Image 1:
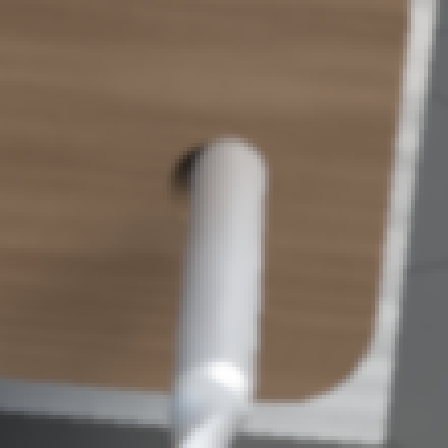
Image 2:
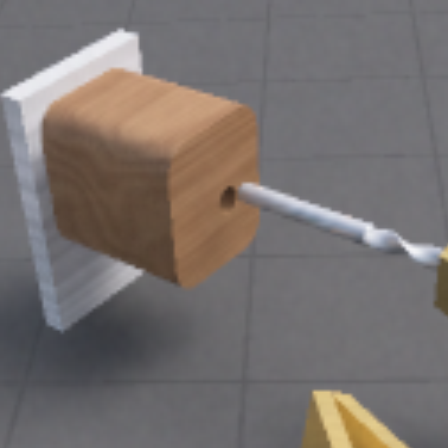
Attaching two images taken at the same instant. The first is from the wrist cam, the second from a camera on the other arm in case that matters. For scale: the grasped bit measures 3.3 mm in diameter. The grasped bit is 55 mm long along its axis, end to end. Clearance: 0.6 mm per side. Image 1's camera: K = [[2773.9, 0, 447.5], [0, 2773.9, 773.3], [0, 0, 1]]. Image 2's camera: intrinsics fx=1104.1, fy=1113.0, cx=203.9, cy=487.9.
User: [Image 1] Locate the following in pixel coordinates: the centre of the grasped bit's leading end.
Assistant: (229, 170)
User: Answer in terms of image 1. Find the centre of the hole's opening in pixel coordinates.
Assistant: (215, 188)
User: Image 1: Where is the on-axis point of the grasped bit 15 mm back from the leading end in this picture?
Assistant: (219, 303)
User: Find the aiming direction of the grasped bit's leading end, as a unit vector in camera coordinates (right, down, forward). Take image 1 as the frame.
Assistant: [-0.03, -0.57, 0.82]
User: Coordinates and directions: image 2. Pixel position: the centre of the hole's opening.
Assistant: (227, 200)
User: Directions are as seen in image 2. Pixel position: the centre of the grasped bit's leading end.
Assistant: (242, 191)
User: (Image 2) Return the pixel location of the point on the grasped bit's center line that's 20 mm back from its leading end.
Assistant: (344, 227)
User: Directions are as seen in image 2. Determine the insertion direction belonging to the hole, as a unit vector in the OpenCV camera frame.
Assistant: [-0.78, -0.40, 0.48]
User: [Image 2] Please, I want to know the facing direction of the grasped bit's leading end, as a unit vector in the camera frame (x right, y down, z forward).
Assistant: [-0.78, -0.40, 0.48]
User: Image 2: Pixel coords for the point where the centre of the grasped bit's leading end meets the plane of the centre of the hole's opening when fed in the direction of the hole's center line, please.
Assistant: (229, 186)
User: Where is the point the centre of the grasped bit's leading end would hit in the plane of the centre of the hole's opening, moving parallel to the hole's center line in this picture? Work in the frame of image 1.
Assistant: (231, 148)
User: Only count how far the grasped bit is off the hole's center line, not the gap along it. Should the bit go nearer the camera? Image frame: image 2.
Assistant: No
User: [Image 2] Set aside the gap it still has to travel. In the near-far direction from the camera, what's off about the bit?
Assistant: It's too near the camera.
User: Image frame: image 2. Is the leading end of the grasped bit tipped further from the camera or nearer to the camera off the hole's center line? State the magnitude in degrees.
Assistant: 0.0 degrees
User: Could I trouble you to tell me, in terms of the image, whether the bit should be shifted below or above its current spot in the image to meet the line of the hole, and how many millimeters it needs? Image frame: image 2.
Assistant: Below, 2 mm
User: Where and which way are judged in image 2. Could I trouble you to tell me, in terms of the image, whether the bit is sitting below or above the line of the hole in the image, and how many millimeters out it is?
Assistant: Above, 2 mm
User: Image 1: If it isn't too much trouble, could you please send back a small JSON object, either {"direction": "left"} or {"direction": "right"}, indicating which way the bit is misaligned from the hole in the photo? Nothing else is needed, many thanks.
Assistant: {"direction": "right"}
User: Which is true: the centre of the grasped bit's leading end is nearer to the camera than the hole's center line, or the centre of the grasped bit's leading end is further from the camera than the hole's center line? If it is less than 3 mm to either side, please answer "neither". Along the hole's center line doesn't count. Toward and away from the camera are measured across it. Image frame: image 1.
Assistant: neither
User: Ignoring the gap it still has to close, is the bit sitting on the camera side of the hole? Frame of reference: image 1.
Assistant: Yes
